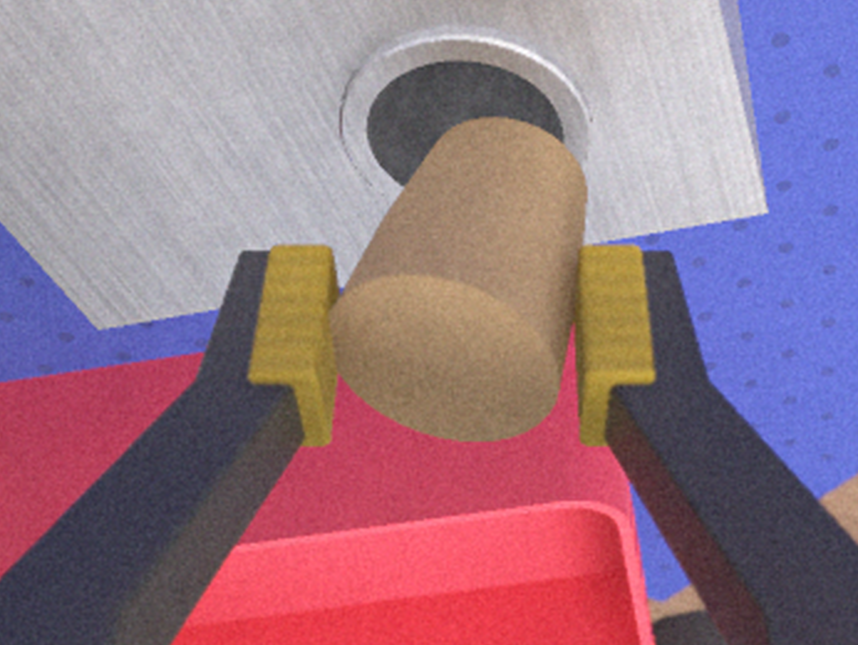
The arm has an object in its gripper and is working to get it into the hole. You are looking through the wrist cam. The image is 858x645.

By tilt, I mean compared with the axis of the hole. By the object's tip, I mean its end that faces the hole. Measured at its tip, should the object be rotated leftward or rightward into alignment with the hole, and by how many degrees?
Leftward, 11°

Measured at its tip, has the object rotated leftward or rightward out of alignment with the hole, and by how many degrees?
Rightward, 11°

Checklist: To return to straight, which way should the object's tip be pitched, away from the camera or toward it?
The tip should be pitched 4° toward the camera.

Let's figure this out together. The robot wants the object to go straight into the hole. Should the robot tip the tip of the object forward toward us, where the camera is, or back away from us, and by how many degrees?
Forward toward us, 4 degrees.

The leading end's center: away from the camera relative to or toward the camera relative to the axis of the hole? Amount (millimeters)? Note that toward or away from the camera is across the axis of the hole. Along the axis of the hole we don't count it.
away, 2.6 mm

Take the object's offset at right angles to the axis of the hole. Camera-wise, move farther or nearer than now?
Nearer
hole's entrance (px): (464, 137)
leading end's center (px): (507, 183)
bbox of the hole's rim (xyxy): [366, 61, 563, 205]
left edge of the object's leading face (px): (428, 166)
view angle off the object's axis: 42°
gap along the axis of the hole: 4.7 mm
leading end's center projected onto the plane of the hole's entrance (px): (508, 157)
